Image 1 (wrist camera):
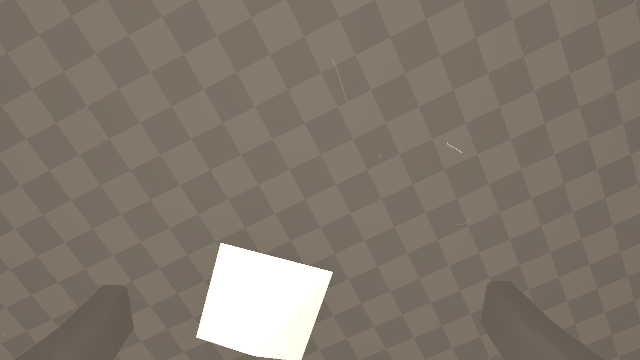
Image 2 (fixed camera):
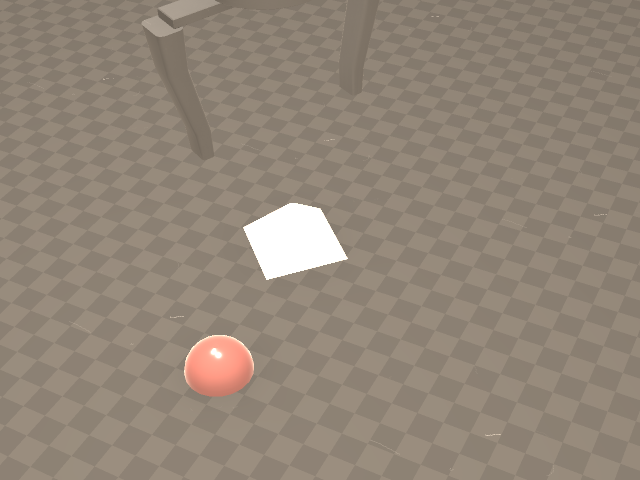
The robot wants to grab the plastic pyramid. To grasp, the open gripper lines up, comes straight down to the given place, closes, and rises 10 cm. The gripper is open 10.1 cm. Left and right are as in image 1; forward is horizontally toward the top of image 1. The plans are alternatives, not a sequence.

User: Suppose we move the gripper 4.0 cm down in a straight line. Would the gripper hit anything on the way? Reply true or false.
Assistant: false

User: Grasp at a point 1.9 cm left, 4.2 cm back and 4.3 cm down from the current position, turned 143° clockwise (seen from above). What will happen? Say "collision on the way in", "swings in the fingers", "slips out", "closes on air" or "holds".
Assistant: slips out

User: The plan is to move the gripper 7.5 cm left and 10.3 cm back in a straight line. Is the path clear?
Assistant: Yes.
